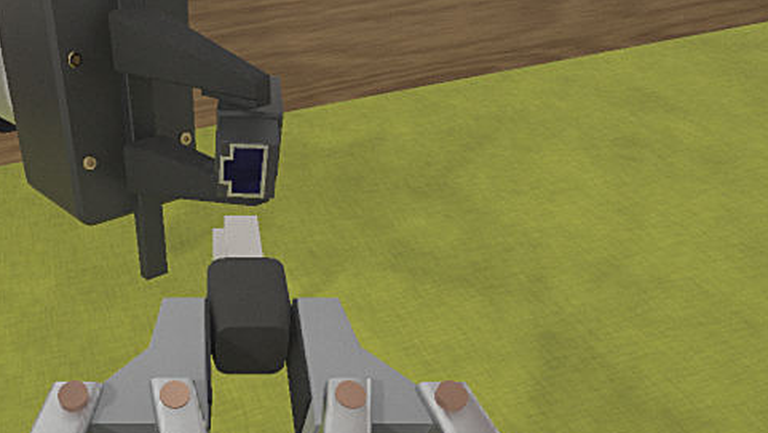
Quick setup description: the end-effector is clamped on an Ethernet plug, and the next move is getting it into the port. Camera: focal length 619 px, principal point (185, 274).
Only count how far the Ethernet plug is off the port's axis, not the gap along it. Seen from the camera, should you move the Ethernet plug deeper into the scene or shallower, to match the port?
Shallower
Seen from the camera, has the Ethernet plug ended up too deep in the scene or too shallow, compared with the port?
Too deep
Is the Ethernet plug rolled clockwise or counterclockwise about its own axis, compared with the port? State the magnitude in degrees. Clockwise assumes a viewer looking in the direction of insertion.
0°
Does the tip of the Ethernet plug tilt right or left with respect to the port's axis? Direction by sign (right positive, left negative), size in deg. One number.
-5
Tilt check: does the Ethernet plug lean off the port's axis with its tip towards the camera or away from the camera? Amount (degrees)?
7° towards
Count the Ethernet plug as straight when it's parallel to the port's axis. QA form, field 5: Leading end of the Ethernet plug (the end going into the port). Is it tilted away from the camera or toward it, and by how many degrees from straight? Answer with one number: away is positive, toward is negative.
-7°
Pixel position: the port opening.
(247, 171)
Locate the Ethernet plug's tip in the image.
(239, 237)
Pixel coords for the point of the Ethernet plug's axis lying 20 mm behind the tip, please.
(245, 302)
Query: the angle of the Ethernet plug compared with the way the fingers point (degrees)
7
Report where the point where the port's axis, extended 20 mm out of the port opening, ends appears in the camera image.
(246, 210)
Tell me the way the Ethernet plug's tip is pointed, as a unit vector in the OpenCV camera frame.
[0.00, -0.66, 0.75]
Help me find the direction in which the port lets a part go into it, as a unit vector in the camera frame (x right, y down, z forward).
[0.09, -0.56, 0.82]
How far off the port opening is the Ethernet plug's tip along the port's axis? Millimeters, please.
27 mm
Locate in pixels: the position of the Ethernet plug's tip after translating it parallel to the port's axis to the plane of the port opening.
(241, 181)
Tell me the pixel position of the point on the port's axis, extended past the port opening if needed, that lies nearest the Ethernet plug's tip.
(246, 225)
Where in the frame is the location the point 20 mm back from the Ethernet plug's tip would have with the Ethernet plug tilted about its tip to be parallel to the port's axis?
(236, 292)
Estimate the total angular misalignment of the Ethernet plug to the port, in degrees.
9
